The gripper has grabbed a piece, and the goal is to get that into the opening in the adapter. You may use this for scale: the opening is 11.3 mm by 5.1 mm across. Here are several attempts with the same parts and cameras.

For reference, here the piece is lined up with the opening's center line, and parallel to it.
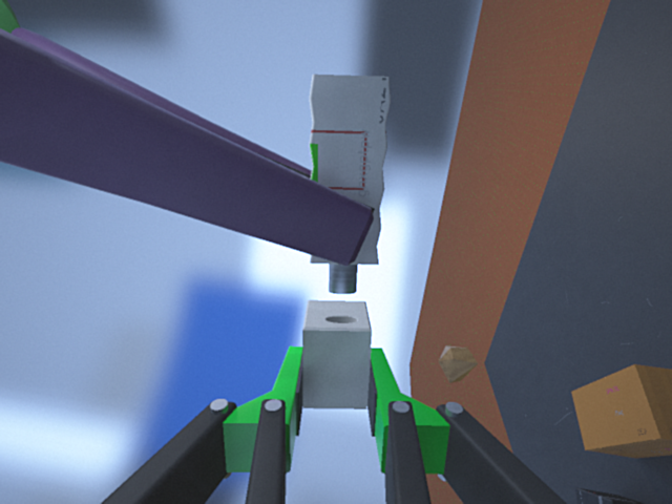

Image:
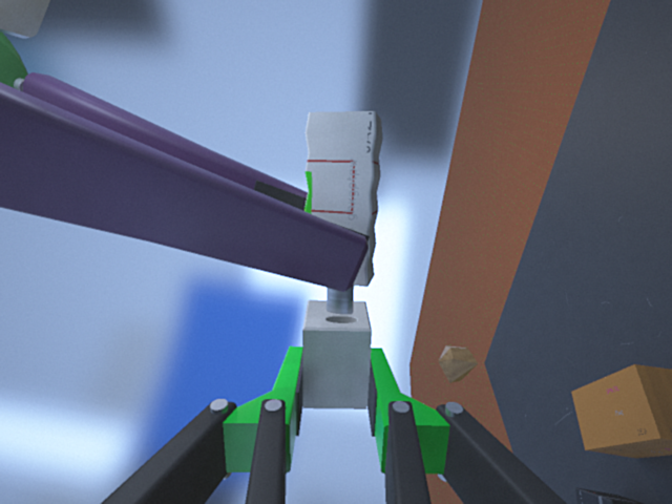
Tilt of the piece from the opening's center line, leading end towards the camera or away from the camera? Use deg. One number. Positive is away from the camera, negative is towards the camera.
-5
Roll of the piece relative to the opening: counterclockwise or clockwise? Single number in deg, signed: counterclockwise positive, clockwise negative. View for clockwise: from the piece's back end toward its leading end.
-15
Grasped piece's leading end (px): [339, 312]
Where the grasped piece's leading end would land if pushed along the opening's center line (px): [339, 317]

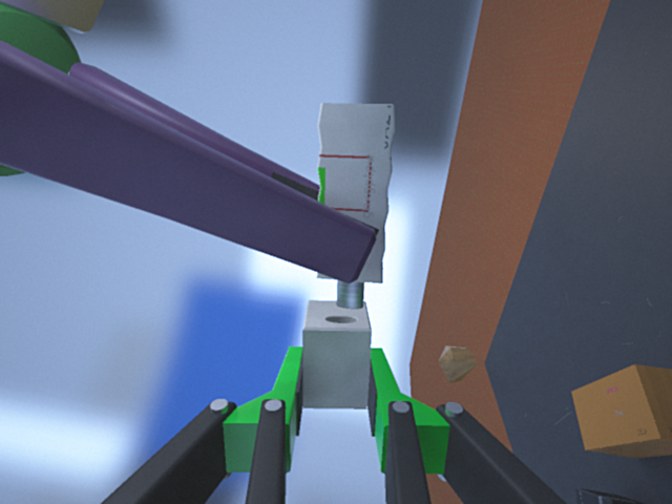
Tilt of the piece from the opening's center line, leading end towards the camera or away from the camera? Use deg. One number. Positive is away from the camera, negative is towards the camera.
0
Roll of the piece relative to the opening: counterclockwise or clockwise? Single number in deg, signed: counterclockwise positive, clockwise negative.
-8
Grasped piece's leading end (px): [349, 306]
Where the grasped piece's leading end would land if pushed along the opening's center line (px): [349, 316]

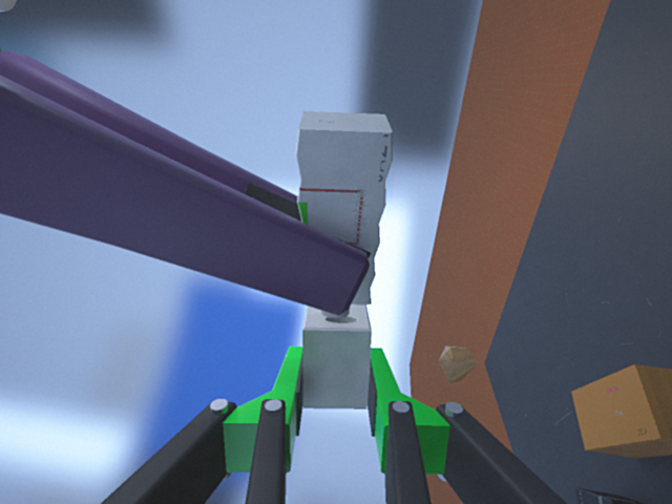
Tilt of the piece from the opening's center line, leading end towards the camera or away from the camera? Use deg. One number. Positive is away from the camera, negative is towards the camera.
20
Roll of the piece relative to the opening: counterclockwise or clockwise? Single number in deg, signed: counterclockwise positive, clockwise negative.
0
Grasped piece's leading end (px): [335, 314]
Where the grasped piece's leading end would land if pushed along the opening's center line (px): [335, 319]

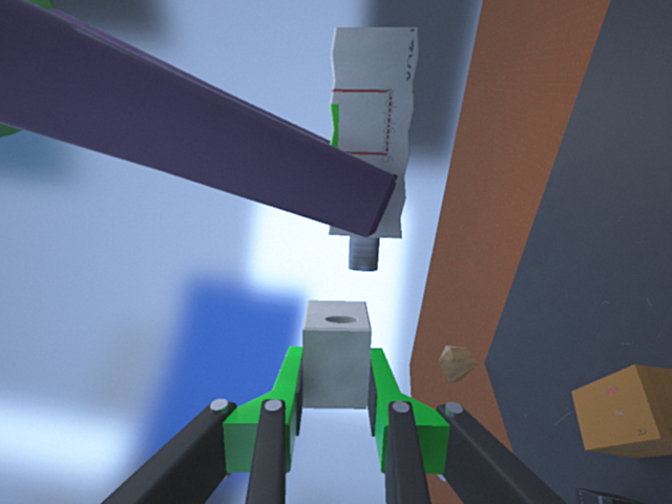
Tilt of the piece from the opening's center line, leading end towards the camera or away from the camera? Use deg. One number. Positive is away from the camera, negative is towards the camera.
0
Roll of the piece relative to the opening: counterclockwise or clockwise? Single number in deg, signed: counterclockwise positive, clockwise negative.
-6
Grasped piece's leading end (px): [362, 269]
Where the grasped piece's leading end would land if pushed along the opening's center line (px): [359, 324]

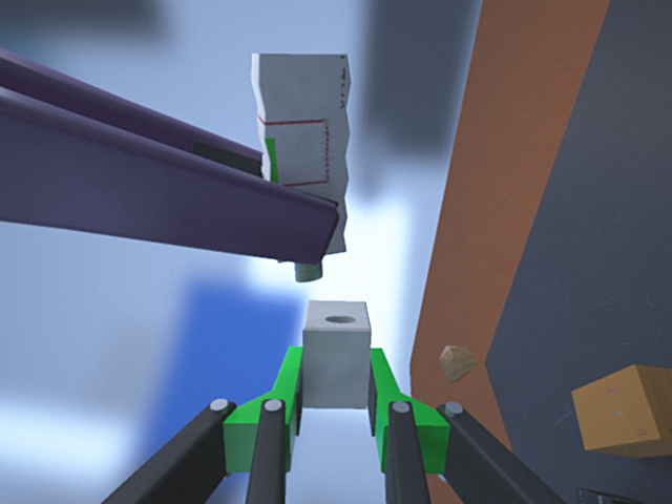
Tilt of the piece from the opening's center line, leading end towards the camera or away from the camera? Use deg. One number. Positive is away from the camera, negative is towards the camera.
13
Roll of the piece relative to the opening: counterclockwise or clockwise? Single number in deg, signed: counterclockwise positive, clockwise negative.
18
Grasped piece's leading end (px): [309, 279]
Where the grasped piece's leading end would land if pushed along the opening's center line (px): [309, 318]

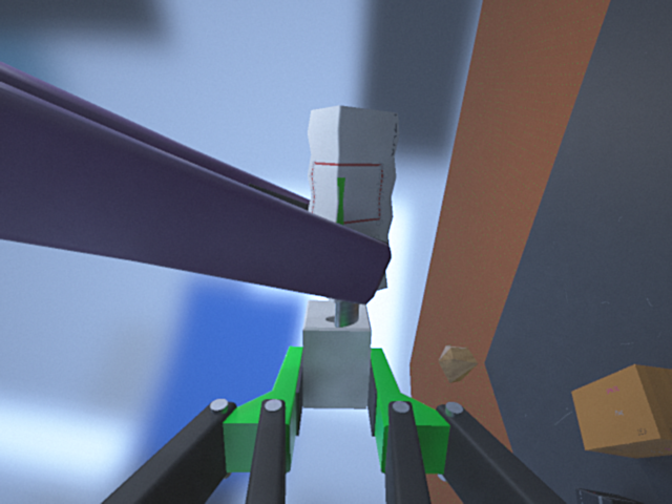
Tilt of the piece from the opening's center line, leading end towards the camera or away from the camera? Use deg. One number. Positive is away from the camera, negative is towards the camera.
-2
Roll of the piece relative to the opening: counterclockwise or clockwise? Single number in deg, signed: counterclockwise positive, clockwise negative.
35
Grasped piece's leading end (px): [346, 323]
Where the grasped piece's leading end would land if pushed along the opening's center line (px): [346, 328]

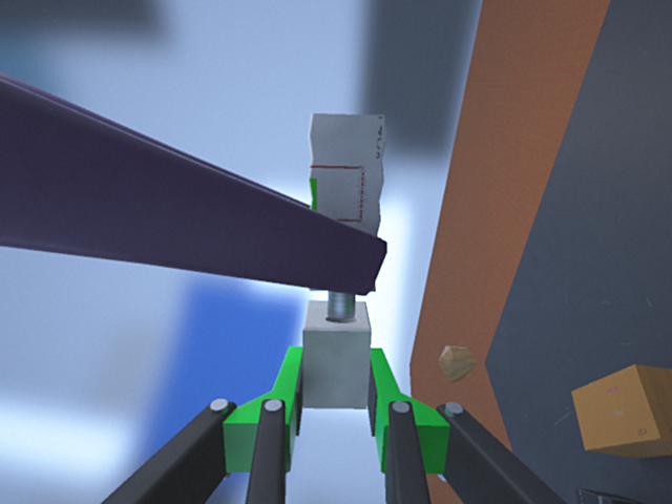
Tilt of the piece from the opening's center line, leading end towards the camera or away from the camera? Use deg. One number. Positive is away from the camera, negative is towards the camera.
0
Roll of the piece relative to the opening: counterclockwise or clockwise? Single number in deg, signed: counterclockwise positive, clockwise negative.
0
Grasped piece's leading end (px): [341, 316]
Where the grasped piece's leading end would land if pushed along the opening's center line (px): [341, 319]
